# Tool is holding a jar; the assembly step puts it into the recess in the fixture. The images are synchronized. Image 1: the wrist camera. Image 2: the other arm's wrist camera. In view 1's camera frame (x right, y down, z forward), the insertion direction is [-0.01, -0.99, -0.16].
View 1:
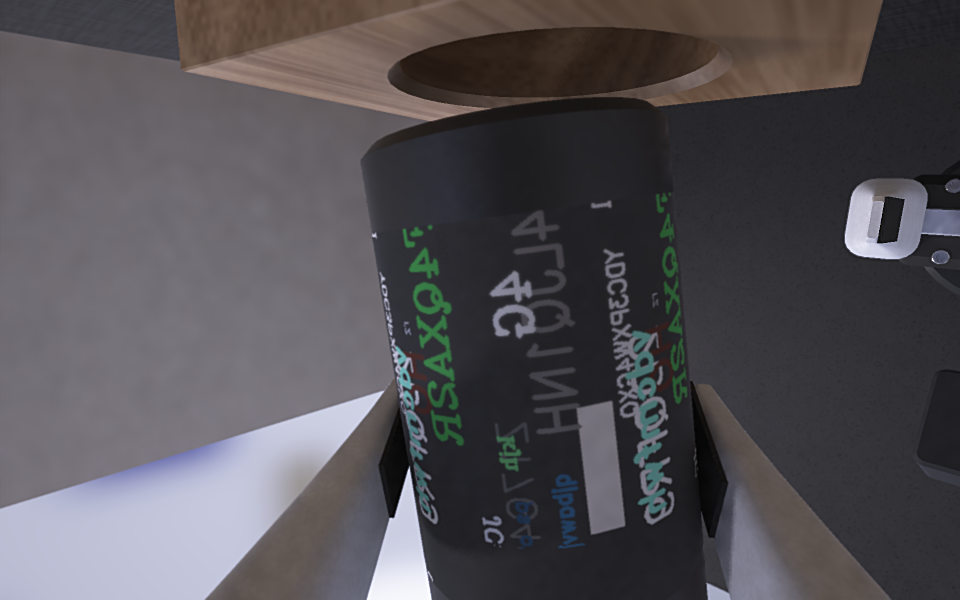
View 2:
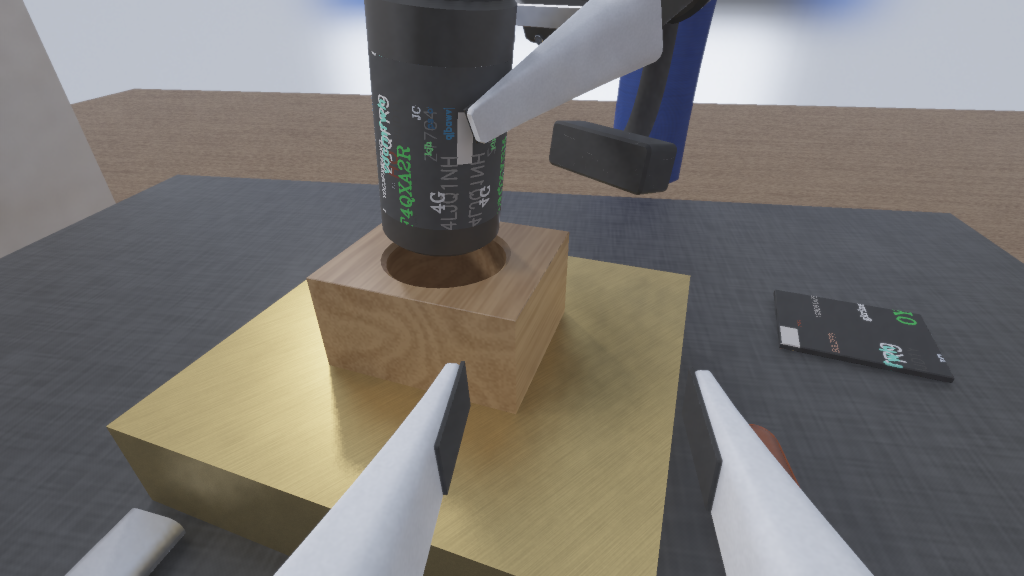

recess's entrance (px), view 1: [552, 80]
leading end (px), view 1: [508, 132]
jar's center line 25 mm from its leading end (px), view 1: [527, 284]
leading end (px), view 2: [441, 227]
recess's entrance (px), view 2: [446, 253]
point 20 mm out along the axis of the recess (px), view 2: [442, 209]
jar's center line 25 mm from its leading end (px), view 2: [441, 172]
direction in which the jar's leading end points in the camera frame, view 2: [-0.09, 0.80, 0.60]
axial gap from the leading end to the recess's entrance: 8.6 mm
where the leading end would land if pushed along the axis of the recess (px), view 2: [443, 245]
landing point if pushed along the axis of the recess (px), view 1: [508, 76]
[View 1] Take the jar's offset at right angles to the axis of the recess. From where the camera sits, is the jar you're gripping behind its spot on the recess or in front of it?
In front
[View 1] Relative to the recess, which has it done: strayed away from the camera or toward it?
toward
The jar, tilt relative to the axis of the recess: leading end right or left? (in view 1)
left
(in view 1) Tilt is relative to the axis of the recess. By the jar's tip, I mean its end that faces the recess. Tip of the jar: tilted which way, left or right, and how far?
7° to the left
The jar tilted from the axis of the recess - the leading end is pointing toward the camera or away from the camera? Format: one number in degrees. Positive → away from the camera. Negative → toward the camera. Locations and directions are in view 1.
1
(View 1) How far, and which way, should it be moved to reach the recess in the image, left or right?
7.1 mm right
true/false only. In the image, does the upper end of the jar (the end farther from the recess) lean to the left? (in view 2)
false
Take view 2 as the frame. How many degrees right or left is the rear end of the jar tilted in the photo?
4° right.
